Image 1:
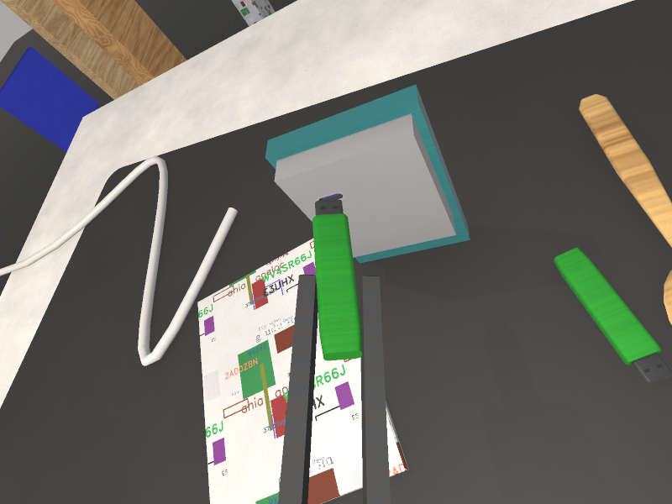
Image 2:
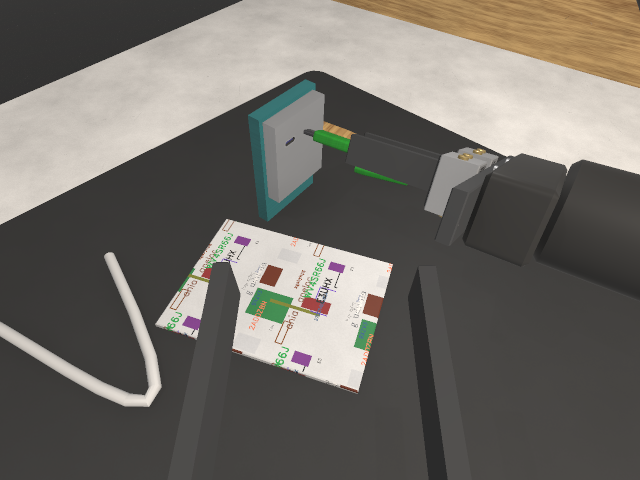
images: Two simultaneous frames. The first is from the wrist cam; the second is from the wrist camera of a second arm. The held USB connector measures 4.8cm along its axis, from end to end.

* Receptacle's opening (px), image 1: x=330, y=198
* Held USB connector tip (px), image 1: x=328, y=202
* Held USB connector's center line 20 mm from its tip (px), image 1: x=333, y=256
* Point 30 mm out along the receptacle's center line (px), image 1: x=327, y=278
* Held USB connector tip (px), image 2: x=306, y=131
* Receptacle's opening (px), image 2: x=290, y=141
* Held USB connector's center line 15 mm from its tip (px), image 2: x=329, y=139
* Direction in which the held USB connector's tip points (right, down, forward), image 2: [-0.87, -0.38, 0.31]
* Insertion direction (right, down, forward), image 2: [-0.81, -0.46, 0.37]
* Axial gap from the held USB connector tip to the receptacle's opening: 9 mm
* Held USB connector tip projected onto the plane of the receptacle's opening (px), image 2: x=294, y=125
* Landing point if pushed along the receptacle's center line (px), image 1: x=329, y=179
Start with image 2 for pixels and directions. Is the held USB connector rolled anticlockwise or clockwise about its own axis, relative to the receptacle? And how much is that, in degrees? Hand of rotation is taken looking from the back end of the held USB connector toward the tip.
26 degrees clockwise
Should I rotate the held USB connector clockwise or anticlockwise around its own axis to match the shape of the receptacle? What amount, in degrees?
26 degrees anticlockwise
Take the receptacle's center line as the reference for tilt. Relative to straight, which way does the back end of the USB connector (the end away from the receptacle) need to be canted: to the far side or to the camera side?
Camera side
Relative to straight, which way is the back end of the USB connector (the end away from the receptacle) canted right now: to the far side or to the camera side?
Far side
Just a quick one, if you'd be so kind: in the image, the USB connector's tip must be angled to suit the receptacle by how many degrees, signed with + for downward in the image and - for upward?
-5°
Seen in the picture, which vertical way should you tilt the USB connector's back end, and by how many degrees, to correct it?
Down, 5°
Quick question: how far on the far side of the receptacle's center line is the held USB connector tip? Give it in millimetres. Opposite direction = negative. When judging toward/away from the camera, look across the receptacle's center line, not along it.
-3
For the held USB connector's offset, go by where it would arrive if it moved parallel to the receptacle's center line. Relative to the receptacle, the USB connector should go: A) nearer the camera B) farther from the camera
B
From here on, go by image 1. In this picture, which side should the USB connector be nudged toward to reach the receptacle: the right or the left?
It should be nudged toward the right.
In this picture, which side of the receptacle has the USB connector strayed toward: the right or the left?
It has strayed toward the left.
